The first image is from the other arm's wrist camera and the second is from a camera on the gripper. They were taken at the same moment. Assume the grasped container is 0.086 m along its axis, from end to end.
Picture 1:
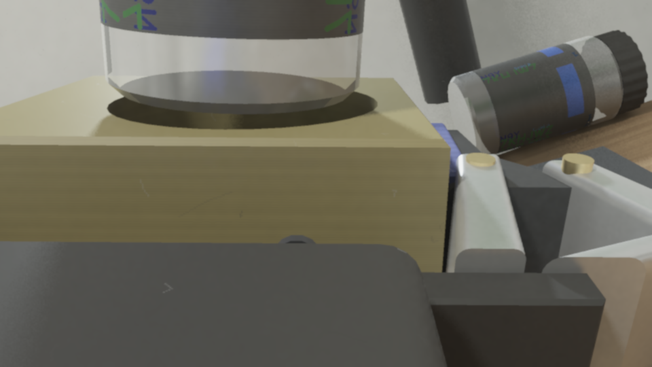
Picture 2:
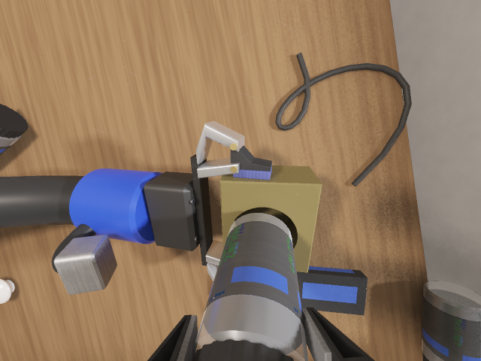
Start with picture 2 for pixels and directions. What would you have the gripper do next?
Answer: Swing the grasped container's back end 2° to the right and 2° nearer to the camera, pivoting on its leading end. Move the grasped container 2.4 mm to the right. Then push it straight in.
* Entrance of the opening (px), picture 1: [246, 101]
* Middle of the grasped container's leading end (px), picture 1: [236, 88]
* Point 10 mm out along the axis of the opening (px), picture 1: [244, 45]
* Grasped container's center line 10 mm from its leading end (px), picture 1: [236, 31]
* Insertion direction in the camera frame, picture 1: [-0.01, 0.95, 0.30]
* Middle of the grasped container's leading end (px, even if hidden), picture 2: [259, 237]
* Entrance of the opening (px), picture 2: [263, 236]
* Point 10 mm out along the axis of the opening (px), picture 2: [263, 246]
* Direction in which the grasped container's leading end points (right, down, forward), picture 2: [0.15, -0.41, 0.90]
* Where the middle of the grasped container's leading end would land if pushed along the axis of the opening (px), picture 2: [259, 234]
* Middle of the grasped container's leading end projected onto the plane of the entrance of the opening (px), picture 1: [237, 103]

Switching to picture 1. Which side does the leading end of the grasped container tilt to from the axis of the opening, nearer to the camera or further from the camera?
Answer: Further

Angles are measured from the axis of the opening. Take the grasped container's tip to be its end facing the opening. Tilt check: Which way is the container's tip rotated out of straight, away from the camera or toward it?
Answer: The tip is rotated 2° away from the camera.
